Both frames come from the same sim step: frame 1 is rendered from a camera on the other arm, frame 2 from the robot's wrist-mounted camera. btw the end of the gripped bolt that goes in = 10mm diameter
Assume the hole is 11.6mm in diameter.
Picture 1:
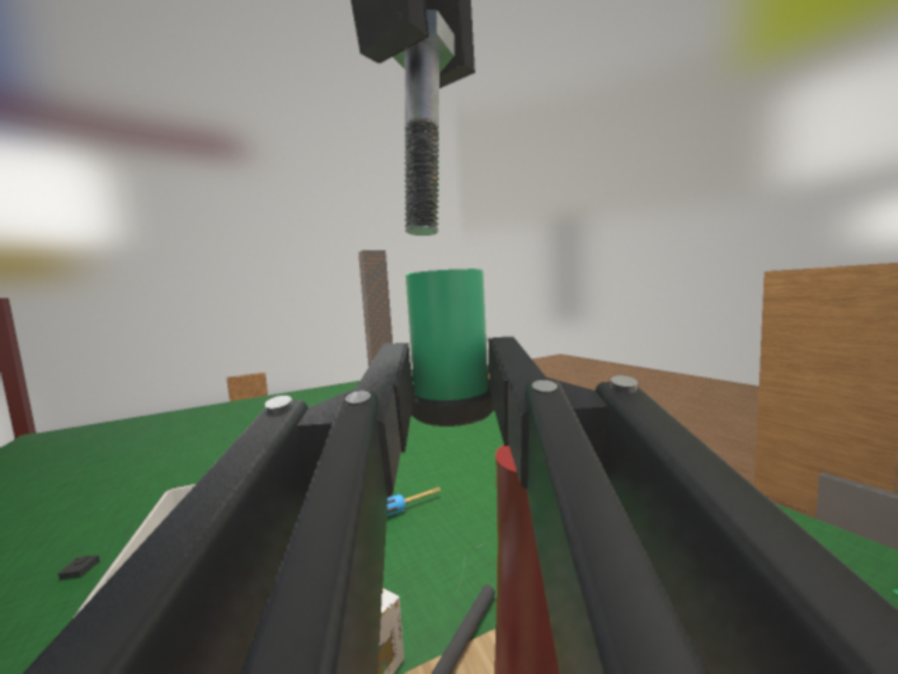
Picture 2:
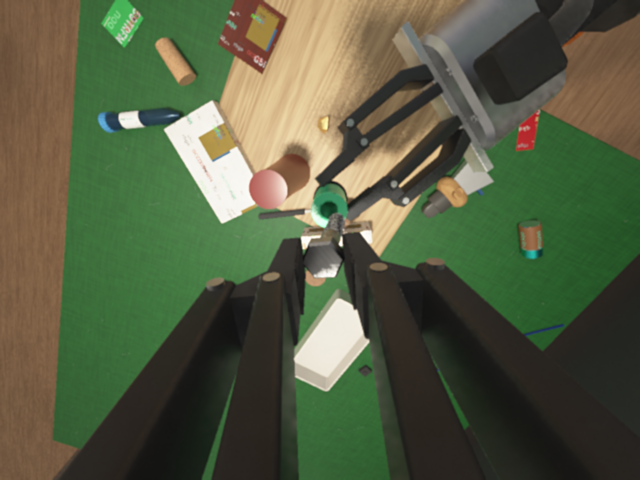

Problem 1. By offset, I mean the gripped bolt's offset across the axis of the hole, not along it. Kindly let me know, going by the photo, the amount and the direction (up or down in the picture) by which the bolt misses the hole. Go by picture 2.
Down, 3.3 mm
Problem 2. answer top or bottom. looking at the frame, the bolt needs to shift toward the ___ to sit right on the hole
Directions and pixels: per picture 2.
top
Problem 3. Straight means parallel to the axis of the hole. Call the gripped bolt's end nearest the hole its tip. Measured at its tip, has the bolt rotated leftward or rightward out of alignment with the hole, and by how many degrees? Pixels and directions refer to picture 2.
Rightward, 6.2°
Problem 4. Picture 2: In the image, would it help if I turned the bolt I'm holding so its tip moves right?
No
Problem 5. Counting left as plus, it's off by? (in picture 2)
-5.1 mm
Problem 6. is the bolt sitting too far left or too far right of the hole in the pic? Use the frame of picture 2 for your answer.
too far right
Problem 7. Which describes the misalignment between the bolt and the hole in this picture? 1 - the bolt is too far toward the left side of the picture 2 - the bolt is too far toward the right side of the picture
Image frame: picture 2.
2
